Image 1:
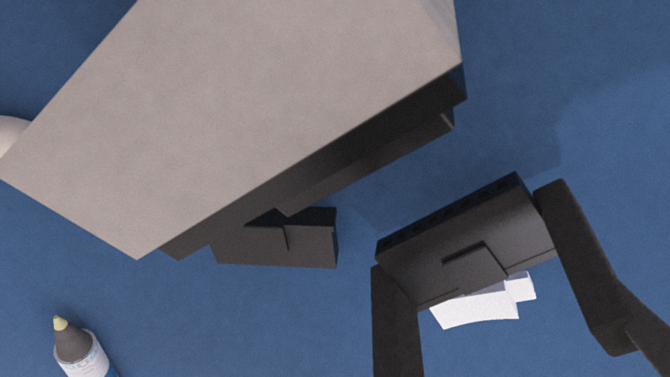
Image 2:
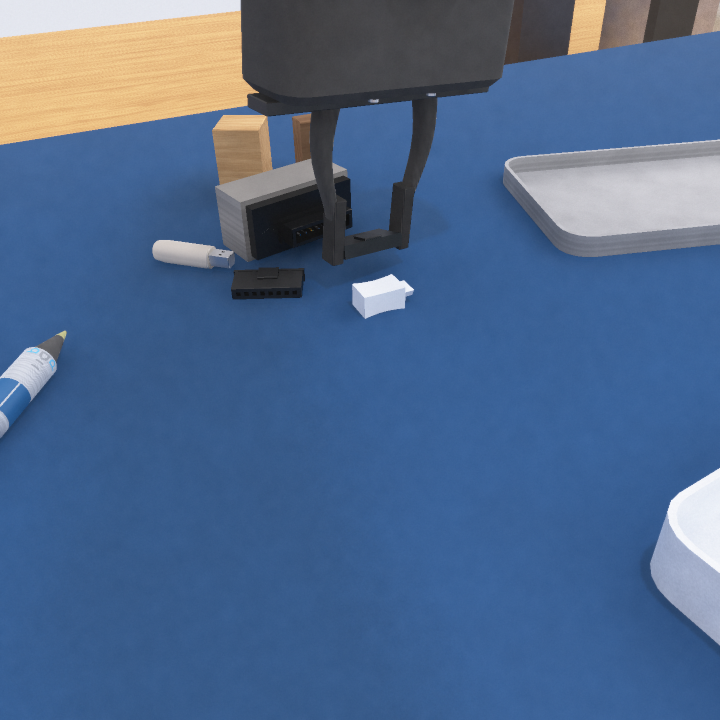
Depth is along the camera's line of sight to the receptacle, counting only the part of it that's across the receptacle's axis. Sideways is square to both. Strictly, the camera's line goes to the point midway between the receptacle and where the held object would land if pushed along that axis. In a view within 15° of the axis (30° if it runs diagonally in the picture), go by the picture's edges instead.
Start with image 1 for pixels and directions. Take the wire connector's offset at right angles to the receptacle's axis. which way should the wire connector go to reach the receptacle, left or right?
left
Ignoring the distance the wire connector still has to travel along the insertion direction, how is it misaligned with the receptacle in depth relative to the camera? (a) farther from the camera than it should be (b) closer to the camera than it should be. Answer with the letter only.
b
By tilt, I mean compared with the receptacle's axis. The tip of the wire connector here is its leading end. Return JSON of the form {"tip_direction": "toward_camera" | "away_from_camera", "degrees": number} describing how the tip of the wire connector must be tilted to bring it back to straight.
{"tip_direction": "toward_camera", "degrees": 11.3}
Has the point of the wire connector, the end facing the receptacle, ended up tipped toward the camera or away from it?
Away from it
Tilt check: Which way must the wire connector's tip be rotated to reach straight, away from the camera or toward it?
The tip must be rotated 11.3° toward the camera.
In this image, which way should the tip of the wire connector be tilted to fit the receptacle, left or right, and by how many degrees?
Left, 6.3 degrees
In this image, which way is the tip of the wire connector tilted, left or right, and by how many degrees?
Right, 6.3 degrees
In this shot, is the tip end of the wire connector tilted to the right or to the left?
It's tilted to the right.
